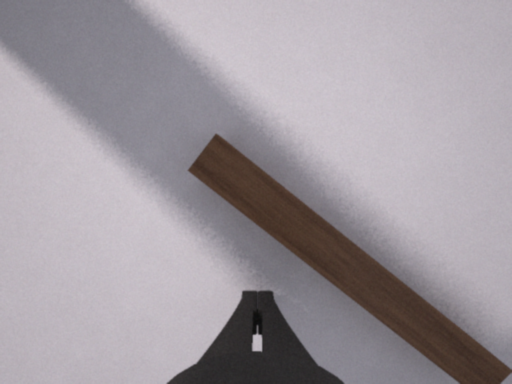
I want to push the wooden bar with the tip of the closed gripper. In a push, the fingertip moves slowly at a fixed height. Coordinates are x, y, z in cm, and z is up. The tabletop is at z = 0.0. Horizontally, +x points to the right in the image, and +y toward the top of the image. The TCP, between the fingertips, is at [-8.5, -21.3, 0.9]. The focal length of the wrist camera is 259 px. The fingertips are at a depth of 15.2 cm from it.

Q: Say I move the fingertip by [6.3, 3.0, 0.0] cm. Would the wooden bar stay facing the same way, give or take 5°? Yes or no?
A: No

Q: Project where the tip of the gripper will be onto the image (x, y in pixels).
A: [367, 251]
